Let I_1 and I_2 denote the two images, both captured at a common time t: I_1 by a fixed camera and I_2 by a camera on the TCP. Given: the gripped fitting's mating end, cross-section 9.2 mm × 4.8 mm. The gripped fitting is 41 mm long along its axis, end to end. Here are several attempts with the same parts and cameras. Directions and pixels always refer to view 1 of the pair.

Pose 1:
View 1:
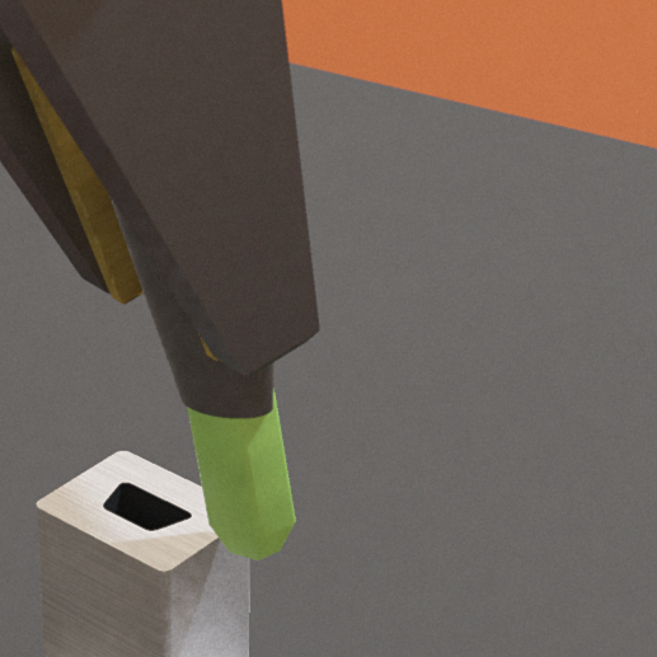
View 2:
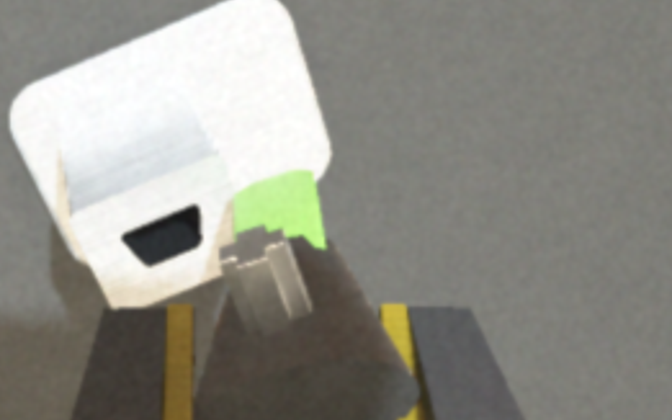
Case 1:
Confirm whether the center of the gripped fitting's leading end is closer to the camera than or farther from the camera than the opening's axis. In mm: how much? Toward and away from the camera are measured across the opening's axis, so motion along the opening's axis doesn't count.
Closer, 8.1 mm

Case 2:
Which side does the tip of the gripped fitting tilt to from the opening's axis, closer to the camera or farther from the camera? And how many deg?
Closer, 6 degrees

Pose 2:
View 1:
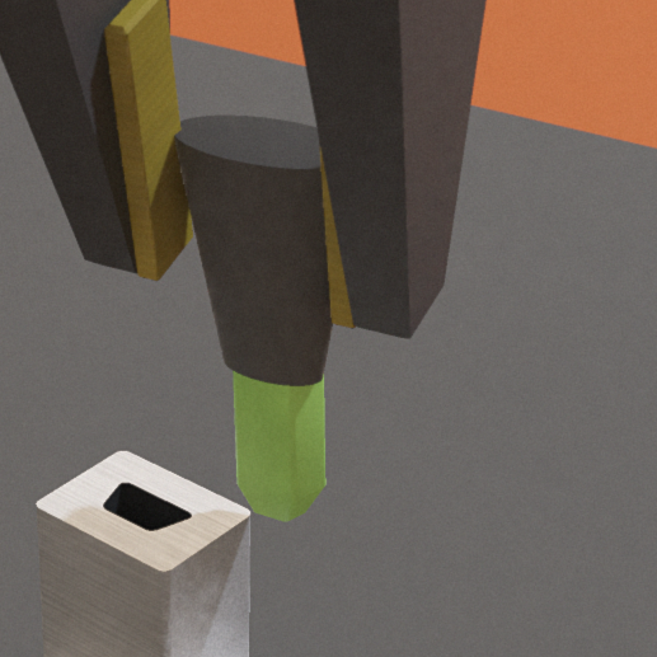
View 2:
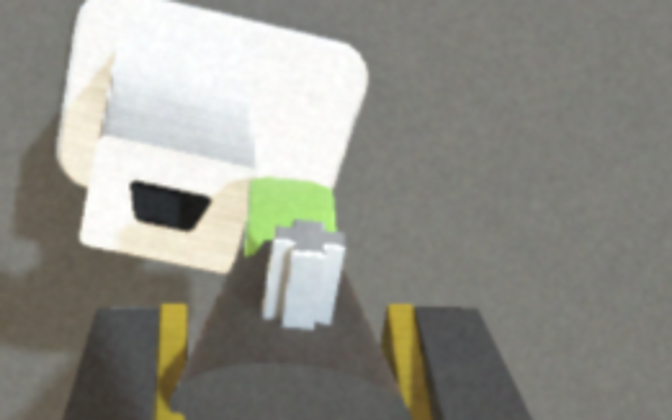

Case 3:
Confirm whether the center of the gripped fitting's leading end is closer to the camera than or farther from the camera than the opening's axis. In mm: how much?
Closer, 3.1 mm

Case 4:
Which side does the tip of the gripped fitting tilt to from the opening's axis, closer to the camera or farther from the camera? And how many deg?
Closer, 2 degrees
